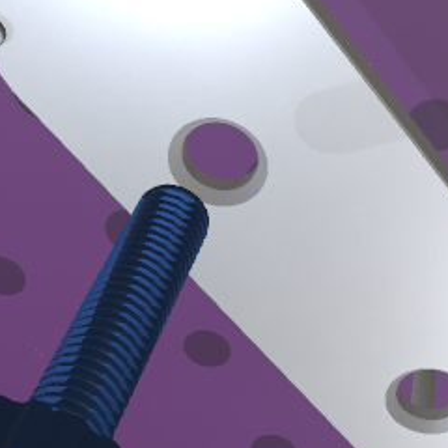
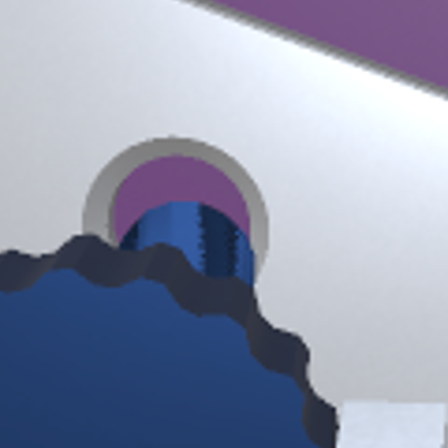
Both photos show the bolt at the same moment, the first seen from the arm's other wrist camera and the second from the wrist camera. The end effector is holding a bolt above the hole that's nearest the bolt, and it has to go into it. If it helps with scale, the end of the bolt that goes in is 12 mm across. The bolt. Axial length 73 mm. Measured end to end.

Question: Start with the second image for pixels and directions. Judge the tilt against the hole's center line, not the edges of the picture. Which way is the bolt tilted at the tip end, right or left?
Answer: Left

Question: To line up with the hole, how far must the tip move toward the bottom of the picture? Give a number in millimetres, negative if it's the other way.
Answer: 0.1

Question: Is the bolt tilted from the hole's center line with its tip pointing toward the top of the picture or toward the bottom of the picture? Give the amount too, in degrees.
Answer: 0°
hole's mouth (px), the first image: (217, 163)
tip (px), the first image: (174, 215)
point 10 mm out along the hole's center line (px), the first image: (206, 196)
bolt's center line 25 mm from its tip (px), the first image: (127, 307)
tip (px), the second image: (186, 267)
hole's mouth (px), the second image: (175, 230)
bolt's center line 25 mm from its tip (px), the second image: (159, 332)
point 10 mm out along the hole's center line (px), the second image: (158, 249)
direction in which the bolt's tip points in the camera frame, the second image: [-0.07, -0.22, 0.97]
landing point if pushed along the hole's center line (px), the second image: (216, 229)
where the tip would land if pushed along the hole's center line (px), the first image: (198, 152)
